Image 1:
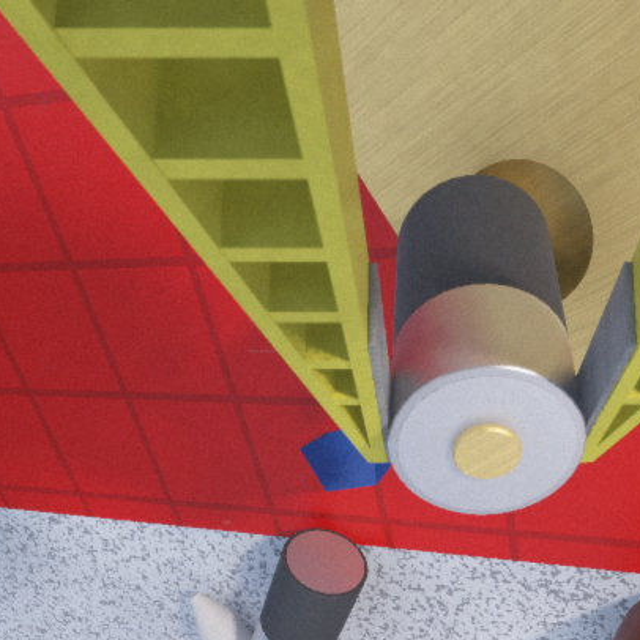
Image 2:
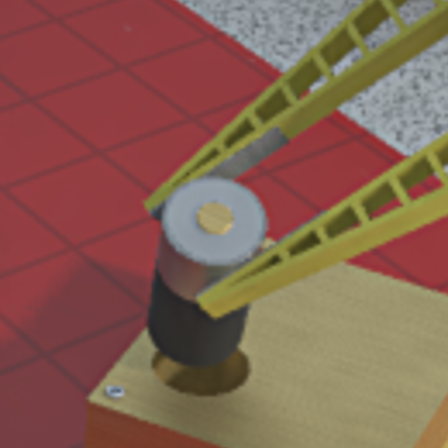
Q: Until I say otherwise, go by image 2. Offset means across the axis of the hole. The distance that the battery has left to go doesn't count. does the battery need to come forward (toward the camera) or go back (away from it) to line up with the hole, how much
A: forward, 5.1 mm
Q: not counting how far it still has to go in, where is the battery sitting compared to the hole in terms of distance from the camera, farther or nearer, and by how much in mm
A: farther, 5.1 mm
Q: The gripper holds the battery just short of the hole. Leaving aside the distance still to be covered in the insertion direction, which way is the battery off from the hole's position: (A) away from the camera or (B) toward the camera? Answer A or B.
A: A
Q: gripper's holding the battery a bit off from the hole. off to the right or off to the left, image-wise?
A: to the left
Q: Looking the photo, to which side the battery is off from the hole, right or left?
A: Left
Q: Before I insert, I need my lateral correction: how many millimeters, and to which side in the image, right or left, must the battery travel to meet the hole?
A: 2.5 mm, right
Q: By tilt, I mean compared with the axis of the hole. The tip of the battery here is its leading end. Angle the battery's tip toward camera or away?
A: toward
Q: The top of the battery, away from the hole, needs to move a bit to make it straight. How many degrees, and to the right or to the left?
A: 3° to the left
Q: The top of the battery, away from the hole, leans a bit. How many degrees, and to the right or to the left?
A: 3° to the right
